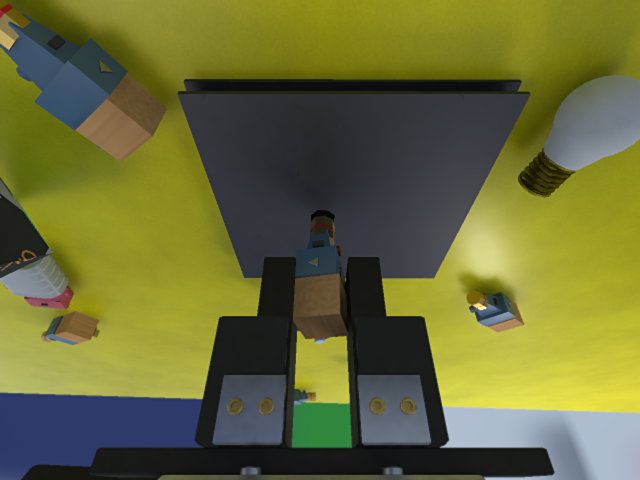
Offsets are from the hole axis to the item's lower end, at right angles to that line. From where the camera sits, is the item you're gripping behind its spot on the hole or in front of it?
In front
